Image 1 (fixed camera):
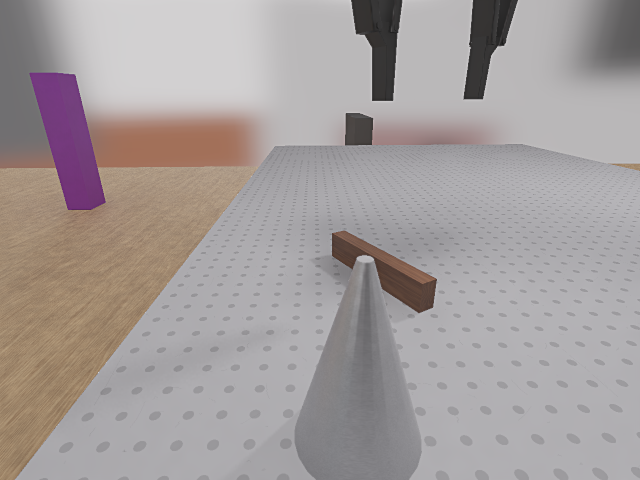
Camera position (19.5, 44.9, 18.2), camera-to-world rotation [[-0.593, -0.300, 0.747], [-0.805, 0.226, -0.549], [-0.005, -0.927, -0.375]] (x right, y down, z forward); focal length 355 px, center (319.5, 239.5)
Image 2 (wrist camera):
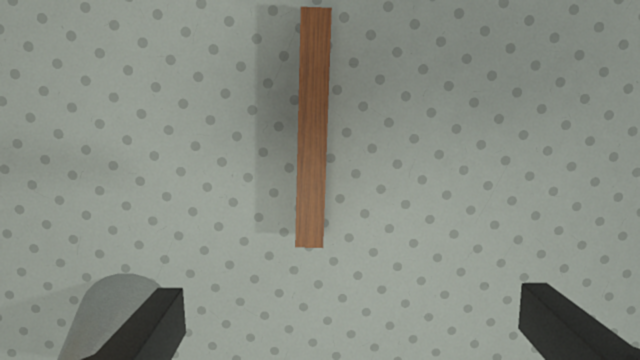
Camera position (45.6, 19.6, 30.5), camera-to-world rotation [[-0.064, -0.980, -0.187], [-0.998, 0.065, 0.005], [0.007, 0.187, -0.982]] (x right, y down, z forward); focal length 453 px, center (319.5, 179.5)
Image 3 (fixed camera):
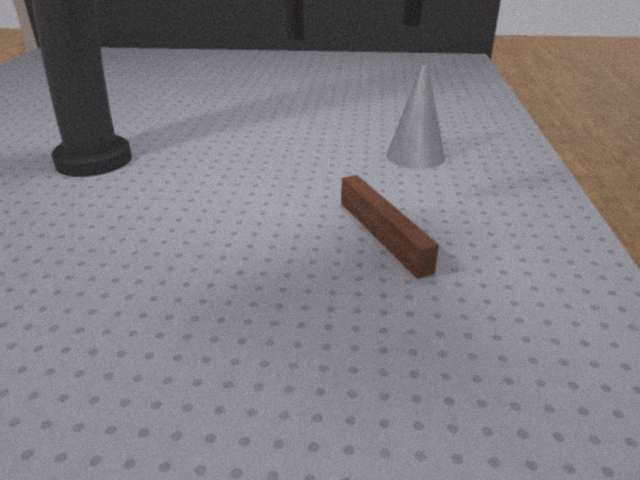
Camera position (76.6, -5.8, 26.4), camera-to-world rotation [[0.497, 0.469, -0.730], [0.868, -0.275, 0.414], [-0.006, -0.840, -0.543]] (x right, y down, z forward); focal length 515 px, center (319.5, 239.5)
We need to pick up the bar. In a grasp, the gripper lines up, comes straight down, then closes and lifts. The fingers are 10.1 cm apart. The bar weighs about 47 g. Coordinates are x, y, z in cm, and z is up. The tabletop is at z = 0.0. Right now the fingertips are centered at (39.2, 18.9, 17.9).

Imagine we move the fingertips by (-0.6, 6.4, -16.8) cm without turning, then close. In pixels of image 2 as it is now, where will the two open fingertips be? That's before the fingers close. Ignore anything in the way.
(163, 207) and (314, 205)

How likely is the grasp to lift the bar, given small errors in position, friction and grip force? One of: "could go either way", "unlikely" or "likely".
unlikely

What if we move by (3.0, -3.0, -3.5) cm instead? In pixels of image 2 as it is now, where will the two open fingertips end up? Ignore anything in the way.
(284, 184) and (561, 181)

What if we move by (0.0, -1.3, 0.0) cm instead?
(226, 308) and (561, 303)

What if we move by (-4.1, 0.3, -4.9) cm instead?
(222, 347) and (460, 344)

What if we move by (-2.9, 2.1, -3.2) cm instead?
(164, 345) and (427, 341)
